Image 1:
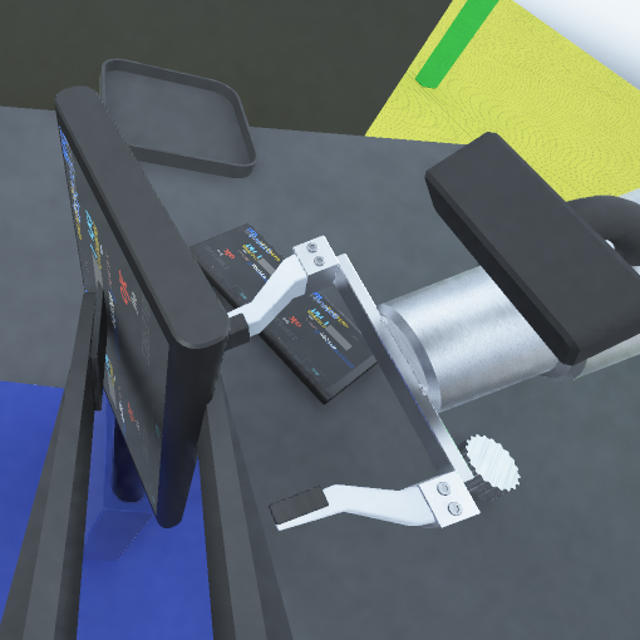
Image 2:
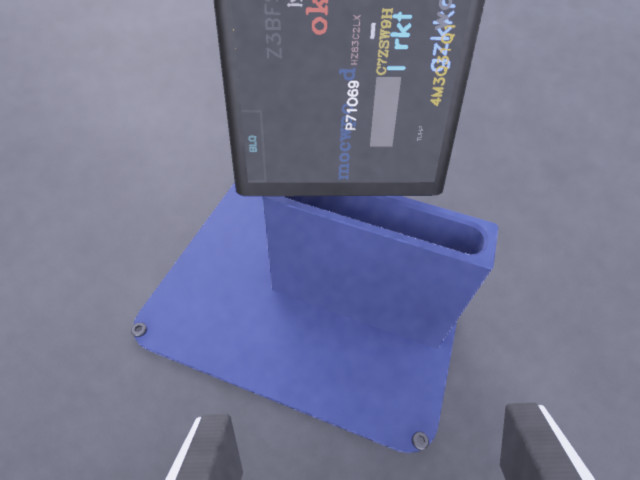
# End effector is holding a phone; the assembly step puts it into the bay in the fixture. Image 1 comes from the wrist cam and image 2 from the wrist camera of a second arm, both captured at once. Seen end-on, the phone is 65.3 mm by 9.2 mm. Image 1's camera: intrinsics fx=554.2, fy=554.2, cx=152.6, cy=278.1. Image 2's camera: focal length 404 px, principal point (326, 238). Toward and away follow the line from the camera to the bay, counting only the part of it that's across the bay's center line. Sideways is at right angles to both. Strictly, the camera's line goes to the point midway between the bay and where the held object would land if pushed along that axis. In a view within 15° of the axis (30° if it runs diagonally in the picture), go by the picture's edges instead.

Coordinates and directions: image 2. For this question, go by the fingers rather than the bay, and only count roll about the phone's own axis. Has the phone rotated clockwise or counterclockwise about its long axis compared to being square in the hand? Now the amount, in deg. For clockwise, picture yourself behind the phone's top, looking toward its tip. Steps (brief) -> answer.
Across its tip, its midline runs from (238, 190) to (439, 189)
Square in the fingers, that would run from (250, 172) to (443, 209)
So it's rolled about 23° counterclockwise
Answer: counterclockwise, 23°
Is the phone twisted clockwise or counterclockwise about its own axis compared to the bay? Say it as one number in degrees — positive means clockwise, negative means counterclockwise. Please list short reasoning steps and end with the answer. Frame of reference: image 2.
Across its tip, its midline runs from (238, 190) to (439, 189)
Matched to the bay, that would run from (250, 172) to (443, 209)
So it's rolled about 23° counterclockwise
Answer: -23
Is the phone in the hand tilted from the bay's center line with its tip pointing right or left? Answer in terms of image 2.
right
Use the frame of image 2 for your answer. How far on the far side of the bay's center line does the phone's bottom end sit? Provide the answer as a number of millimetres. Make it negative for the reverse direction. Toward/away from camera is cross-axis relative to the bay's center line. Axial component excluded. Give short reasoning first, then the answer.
Image 2: tip at (340, 189), bay at (379, 210)
Image 1: tip at (137, 439), bay at (130, 412)
Let g be the gap along the axis, d the offset away from image 2's camera, and s the offset to the right in image 2
s ≈ -13.4 mm
In image 2 it looks 3.6 mm out along the axis: 0.68 g + 0.73 d + 0.05 s = 3.6
In image 1 it looks -7.1 mm out along the axis: 0.52 g - 0.48 d + 0.71 s = -7.1
Solving: g = 5.4 mm, d = 0.8 mm
Answer: 0.8
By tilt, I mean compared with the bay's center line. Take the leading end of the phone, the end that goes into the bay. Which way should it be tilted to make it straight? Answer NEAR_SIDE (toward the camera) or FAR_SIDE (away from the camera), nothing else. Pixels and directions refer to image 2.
FAR_SIDE
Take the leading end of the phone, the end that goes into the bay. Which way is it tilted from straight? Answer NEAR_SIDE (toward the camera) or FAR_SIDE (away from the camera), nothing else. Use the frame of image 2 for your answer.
NEAR_SIDE
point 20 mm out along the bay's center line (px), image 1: (143, 387)
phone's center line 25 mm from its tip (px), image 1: (136, 414)
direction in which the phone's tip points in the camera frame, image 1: [-0.01, 0.57, 0.82]
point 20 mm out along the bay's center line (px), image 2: (390, 163)
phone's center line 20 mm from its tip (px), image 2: (343, 128)
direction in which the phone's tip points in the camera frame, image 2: [-0.03, 0.81, 0.58]
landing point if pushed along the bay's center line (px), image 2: (339, 201)
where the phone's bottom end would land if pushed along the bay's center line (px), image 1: (133, 445)
